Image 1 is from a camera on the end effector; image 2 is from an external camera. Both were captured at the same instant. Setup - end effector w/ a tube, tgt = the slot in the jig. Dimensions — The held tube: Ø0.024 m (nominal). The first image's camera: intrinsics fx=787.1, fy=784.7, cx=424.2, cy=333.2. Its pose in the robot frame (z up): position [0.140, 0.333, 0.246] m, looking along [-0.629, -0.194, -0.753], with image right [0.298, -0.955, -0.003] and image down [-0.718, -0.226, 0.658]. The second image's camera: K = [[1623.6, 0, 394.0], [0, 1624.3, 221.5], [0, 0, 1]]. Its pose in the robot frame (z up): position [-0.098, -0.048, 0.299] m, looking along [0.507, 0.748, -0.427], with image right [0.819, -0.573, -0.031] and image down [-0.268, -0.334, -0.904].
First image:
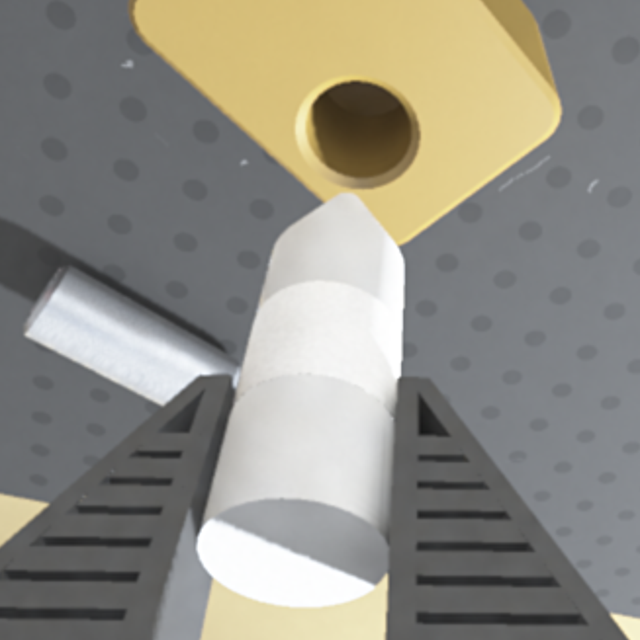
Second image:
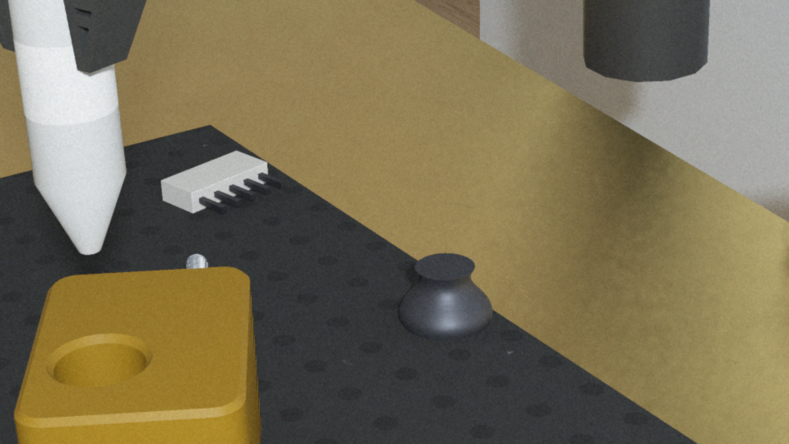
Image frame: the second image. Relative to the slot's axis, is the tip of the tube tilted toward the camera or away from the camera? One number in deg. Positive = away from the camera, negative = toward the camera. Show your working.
If it were straight, the tube would be seen about 65° from end-on
It's seen about 65° from end-on
Its back end leans 65 - 65 = 0°
Answer: 0

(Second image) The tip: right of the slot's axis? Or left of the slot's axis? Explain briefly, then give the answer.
Tip at (89, 249), slot at (99, 359)
Gap along the axis ≈ 33.4 mm
Pushed straight in, it lands at (103, 357)
Its miss has a component of 4.3 px right
Scale that way ≈ 3.67 px/mm
Offset = 4.3 / 3.67 = 1.2 mm
Answer: right

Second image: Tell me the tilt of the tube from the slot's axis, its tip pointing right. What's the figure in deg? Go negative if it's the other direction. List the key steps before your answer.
Tip at (89, 249)
50 mm back along its center line: (67, 74)
If it were straight, that would be at (68, 73)
The difference has a component of 1.0 px left
At about 3.99 px/mm, that's 1.0 / 3.99 = 0.3 mm
Its back end leans asin(0.3 / 50) = 0° that way
Answer: 0

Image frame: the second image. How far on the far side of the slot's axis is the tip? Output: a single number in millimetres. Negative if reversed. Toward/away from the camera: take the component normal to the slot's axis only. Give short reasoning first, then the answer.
The second image: tip at (89, 249), slot at (99, 359)
The first image: tip at (347, 205), slot at (358, 135)
Let g be the gap along the axis, d the offset away from the second image's camera, and s the offset to the right in the second image
s ≈ 1.2 mm
In the second image it looks 29.6 mm out along the axis: 0.87 g + 0.49 d = 29.6
In the first image it looks -0.3 mm across the axis (right is positive): -0.87 d + 0.49 s = -0.3
Solving: g = 33.4 mm, d = 1.0 mm
Answer: 1.0

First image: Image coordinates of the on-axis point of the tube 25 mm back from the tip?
(335, 280)

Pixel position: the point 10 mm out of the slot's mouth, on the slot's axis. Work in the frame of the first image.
(355, 156)

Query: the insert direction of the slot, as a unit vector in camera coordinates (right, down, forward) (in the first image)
[0.00, -0.66, 0.75]

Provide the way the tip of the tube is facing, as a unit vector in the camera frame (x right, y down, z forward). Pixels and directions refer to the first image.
[0.01, -0.66, 0.75]

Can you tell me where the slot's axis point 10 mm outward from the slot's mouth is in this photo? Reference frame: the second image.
(95, 327)

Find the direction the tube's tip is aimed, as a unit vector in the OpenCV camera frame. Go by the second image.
[0.04, 0.90, 0.43]

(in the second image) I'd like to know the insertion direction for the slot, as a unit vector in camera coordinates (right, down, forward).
[0.03, 0.90, 0.43]

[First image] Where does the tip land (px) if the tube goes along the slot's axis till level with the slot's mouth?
(358, 129)

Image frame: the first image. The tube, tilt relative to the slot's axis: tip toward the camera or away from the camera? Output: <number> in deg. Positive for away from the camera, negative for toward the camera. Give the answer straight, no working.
0
